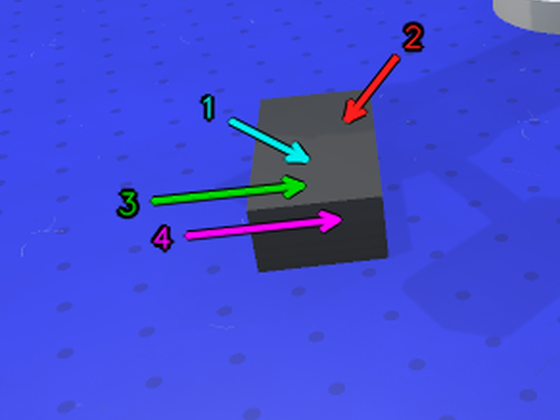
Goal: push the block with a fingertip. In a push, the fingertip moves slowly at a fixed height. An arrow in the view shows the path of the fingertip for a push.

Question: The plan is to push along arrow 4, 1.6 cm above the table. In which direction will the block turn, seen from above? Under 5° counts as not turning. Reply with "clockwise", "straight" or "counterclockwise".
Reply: counterclockwise

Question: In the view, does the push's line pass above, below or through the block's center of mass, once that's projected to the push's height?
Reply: Below it

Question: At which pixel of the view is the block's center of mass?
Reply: [319, 172]

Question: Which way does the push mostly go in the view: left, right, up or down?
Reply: right

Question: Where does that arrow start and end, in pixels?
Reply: From [188, 235] to [337, 219]
